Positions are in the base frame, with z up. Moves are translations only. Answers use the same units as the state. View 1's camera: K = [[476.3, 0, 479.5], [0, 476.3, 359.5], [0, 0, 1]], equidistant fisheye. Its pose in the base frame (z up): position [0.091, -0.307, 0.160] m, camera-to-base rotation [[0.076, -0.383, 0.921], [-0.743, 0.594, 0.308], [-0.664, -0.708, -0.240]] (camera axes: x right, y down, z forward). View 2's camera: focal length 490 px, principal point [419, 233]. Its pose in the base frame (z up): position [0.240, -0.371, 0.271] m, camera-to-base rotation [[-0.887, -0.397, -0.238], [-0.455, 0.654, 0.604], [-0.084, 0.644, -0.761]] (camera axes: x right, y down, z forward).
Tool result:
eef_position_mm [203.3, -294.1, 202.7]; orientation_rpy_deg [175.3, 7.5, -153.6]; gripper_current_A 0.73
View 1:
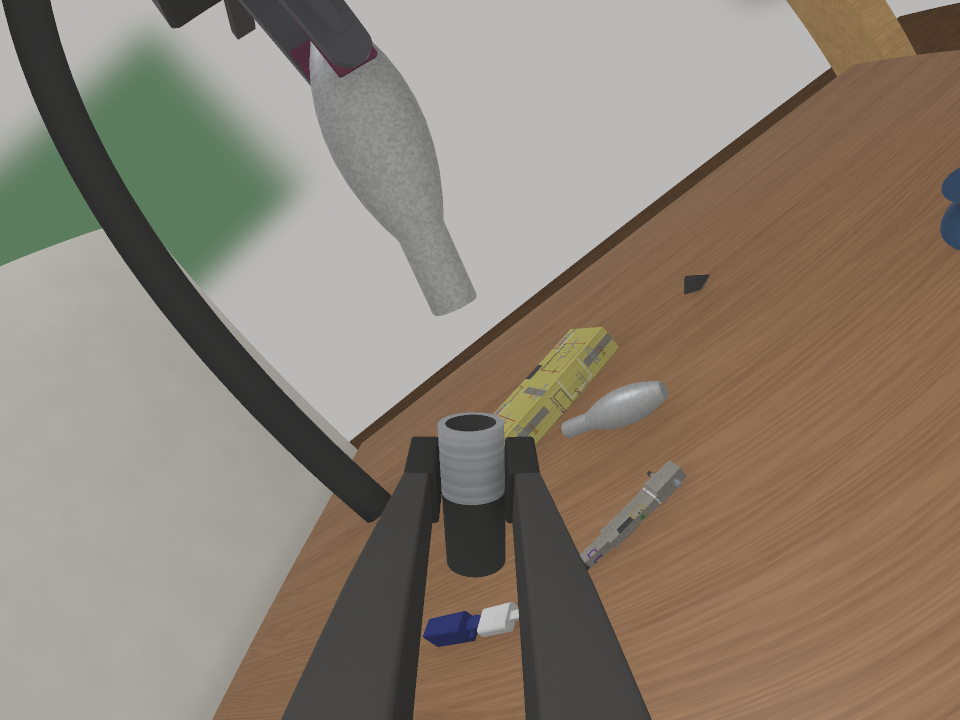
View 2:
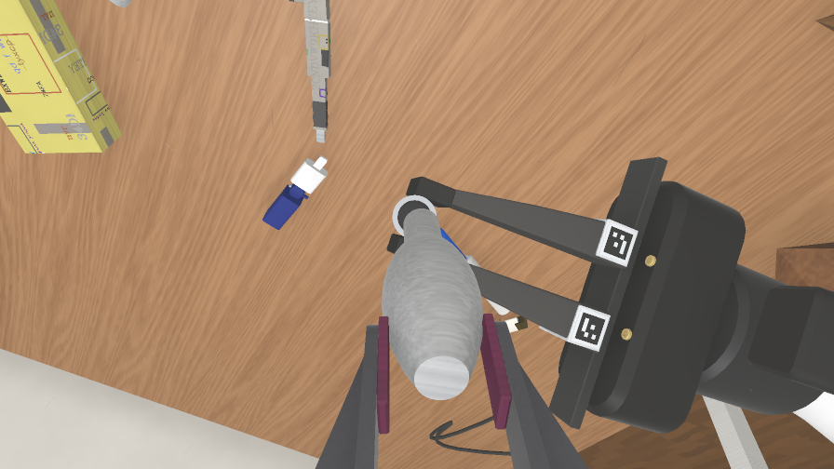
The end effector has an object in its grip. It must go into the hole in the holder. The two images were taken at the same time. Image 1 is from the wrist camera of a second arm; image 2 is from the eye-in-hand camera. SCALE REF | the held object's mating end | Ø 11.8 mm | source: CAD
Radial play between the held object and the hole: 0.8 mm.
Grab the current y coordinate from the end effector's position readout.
-294.1
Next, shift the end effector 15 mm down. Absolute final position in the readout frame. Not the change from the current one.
[203.3, -294.1, 187.7]
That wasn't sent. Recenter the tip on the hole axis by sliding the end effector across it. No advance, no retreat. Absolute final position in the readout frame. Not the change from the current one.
[205.3, -295.8, 200.8]
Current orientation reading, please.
[175.3, 7.5, -153.6]
